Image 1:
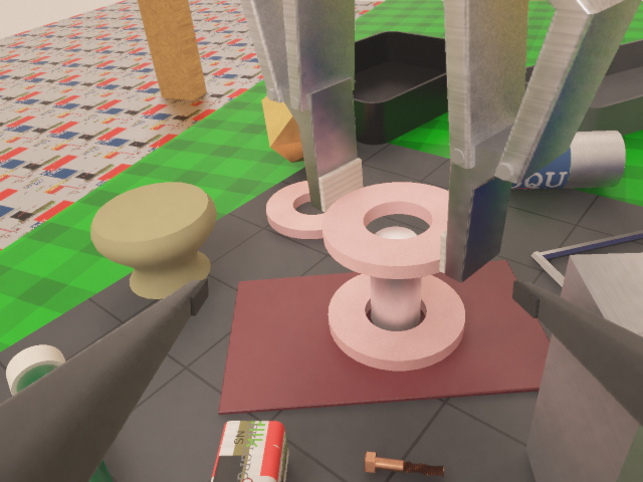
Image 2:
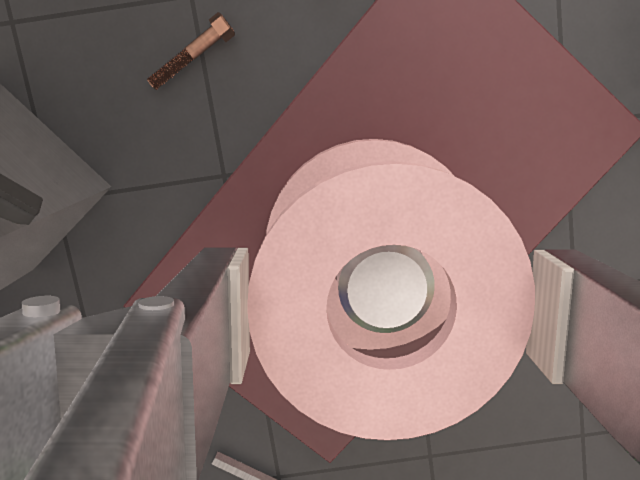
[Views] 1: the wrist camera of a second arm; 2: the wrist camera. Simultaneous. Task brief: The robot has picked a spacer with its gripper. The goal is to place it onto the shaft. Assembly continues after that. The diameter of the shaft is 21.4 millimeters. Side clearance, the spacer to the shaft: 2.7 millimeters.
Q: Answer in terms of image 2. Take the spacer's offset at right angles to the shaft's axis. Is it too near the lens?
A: No
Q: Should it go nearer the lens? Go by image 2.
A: Yes
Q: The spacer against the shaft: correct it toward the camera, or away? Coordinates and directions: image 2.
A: toward the camera
